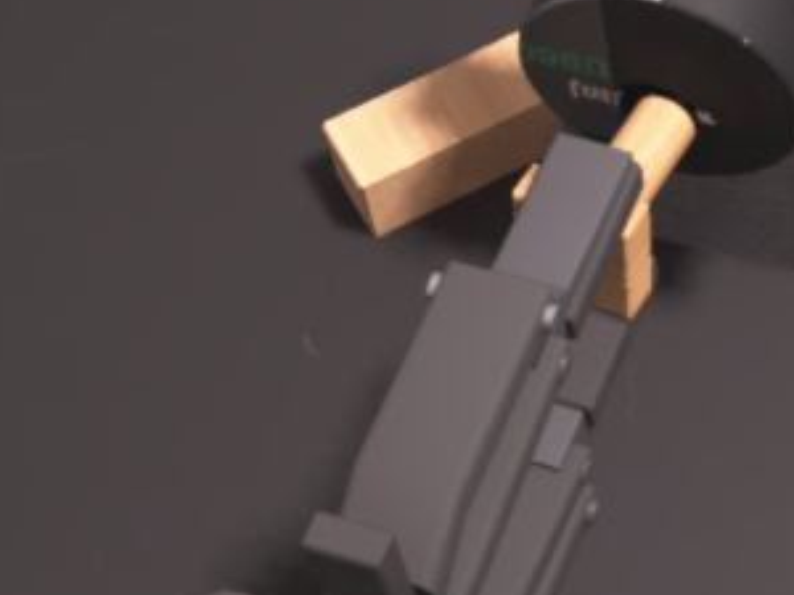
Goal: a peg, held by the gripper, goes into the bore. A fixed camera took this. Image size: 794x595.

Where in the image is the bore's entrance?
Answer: [656, 111]
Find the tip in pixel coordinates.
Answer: [665, 121]
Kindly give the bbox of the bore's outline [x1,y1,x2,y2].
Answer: [616, 86, 695, 136]
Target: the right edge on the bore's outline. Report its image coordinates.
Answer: [695, 126]
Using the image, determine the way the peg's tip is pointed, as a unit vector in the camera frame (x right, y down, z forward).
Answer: [0.40, -0.66, 0.63]
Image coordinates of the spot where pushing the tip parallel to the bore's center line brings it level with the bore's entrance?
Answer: [669, 110]
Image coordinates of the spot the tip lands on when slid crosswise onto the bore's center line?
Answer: [651, 122]
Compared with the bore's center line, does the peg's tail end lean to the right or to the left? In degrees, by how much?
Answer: Left, 11 deg
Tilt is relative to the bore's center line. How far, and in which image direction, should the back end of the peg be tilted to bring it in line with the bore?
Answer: 11° to the right
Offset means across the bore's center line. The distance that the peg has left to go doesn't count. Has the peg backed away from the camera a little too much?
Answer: No
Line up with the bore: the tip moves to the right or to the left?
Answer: Left
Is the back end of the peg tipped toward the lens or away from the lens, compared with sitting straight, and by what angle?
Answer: Toward the lens, 6°
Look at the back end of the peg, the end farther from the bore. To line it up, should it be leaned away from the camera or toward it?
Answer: Away
